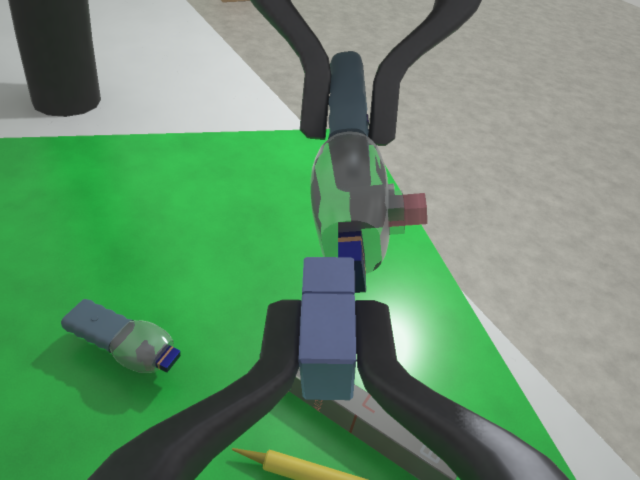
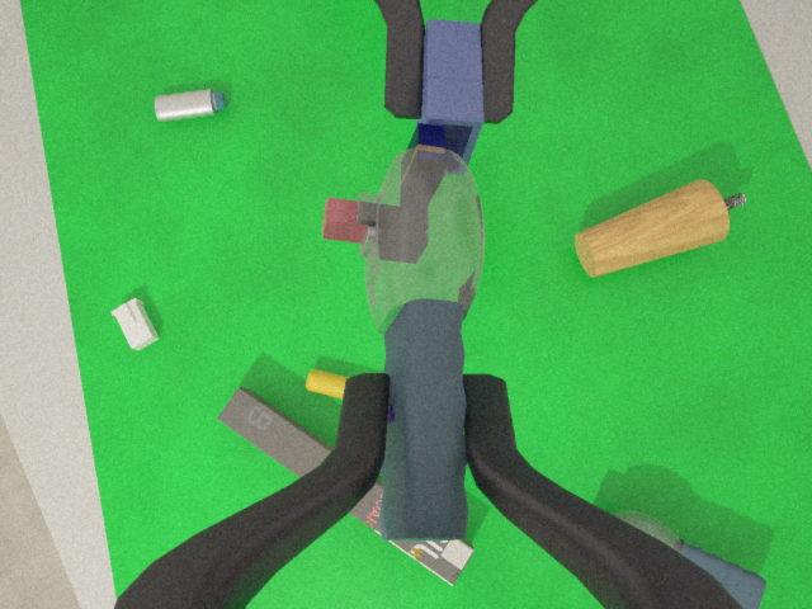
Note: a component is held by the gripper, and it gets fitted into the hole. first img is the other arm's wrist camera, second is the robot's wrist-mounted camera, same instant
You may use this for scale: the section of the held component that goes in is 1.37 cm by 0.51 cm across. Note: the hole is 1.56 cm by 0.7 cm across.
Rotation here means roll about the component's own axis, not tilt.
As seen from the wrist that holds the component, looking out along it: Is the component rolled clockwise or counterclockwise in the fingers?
Clockwise

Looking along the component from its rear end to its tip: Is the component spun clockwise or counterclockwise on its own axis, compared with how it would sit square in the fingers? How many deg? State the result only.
Clockwise, 15.1°

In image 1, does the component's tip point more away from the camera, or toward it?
Toward
